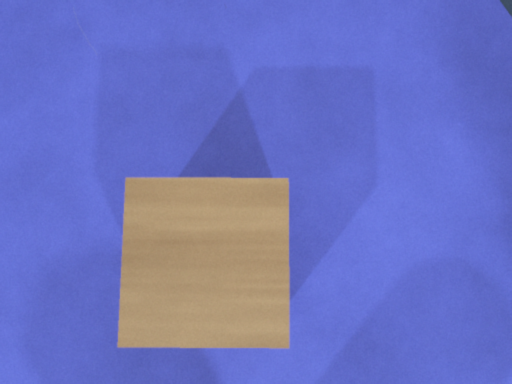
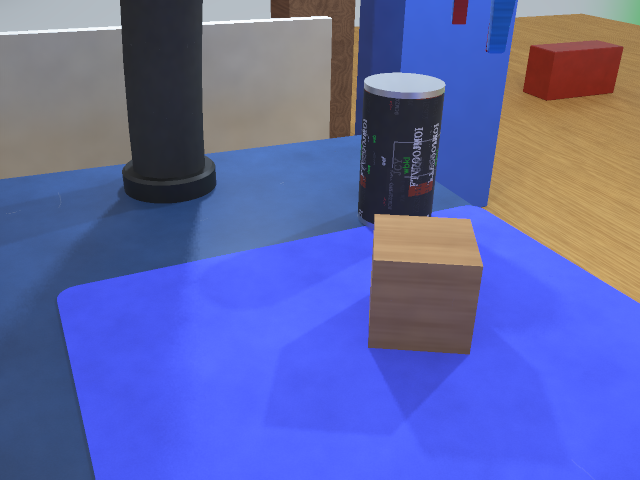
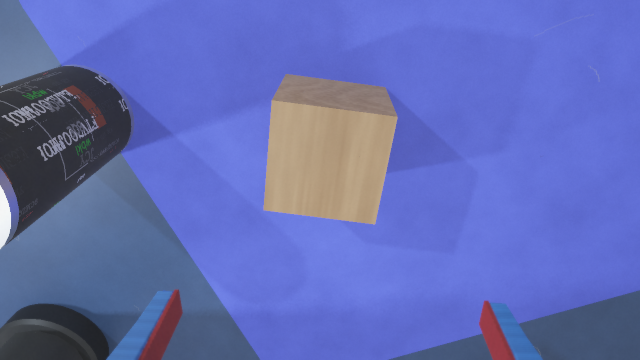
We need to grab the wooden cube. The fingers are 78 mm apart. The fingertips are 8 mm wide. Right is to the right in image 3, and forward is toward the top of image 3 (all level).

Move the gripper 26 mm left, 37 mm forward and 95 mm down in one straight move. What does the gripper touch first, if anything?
Nothing

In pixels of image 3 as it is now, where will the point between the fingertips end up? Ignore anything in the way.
(274, 80)

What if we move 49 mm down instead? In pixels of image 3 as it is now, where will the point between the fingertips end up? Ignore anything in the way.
(332, 212)
